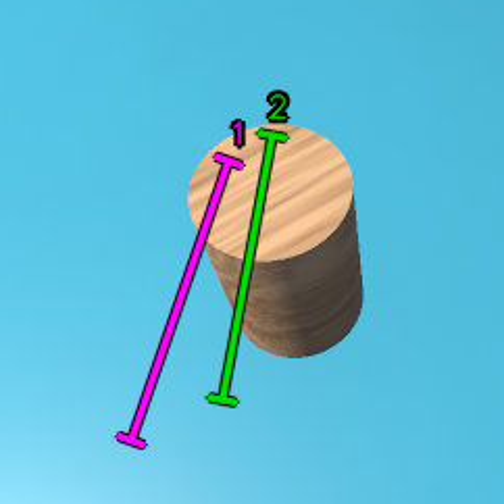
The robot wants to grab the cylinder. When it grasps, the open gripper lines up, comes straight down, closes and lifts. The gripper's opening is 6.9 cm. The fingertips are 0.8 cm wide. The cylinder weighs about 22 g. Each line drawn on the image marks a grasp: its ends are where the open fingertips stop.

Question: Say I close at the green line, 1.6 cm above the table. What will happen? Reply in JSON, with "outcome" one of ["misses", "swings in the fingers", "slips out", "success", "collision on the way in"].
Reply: {"outcome": "success"}
